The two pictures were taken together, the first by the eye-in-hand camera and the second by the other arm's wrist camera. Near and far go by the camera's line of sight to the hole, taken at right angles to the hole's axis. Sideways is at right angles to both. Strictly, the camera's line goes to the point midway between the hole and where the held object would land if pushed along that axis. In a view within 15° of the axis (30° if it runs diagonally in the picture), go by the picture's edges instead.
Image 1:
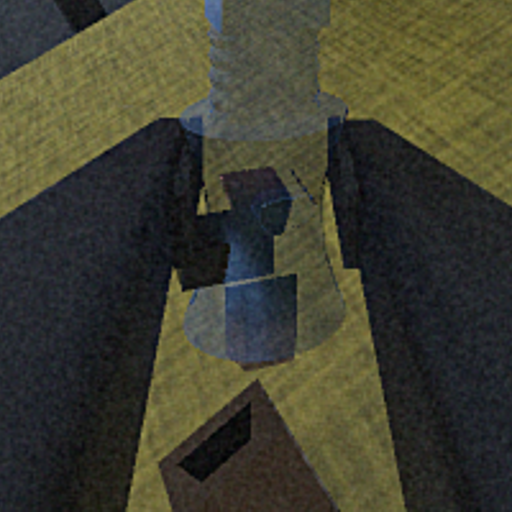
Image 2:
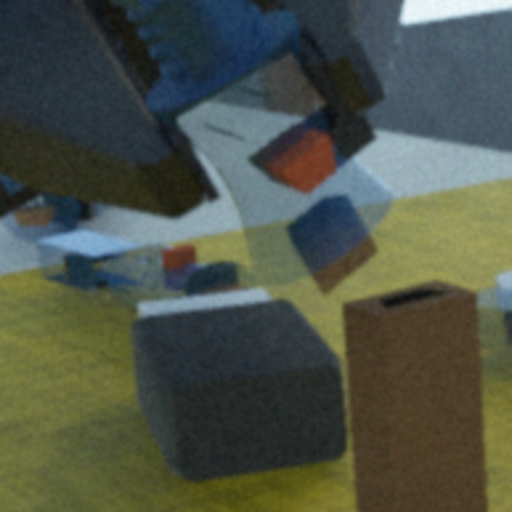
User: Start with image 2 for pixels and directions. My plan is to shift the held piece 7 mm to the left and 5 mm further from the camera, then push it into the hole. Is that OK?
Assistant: Not yet. That move goes the wrong way. Swing the held piece's rear end 23° to the right and 15° further from the camera, pivoting on its leading end. Twist it 6° anticlockwise, as seen from its rear end. Shift the held piece 7 mm to the right and 5 mm further from the camera. Then push it straight in.
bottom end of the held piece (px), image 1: (265, 357)
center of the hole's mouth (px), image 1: (220, 446)
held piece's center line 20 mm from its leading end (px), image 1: (265, 190)
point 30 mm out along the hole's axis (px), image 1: (86, 246)
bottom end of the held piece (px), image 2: (345, 271)
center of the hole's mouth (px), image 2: (409, 297)
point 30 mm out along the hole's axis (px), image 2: (394, 42)
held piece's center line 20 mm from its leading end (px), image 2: (261, 128)
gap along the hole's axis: 5 mm
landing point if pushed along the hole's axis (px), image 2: (348, 313)
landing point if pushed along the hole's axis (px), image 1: (284, 387)
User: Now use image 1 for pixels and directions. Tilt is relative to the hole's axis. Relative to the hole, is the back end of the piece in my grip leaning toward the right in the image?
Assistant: Yes
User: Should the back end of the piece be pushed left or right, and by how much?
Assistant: Left, 27°
